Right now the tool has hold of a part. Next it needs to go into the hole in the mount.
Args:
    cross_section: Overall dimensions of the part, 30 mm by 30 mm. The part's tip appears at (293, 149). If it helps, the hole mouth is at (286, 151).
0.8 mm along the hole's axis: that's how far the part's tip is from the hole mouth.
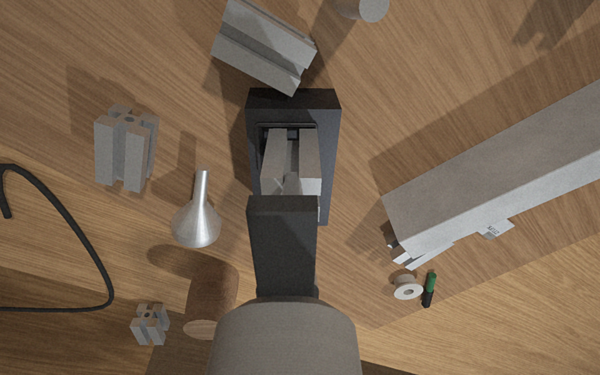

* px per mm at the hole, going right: 1.5

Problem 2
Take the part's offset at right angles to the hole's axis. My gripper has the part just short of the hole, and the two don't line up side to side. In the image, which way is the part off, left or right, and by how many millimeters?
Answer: Right, 5 mm

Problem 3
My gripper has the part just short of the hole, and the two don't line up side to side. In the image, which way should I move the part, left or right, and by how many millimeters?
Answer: Left, 5 mm
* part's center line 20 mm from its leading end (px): (292, 166)
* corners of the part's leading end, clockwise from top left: (269, 128), (317, 128), (315, 168), (272, 168)
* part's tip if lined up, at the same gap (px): (286, 151)
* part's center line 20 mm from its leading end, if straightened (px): (294, 166)
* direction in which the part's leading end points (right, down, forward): [0.00, -0.63, 0.78]

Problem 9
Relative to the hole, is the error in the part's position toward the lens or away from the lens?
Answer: Toward the lens

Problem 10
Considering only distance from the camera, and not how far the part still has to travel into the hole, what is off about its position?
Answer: It is too close to the camera
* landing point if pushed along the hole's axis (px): (293, 148)
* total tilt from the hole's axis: 3 deg
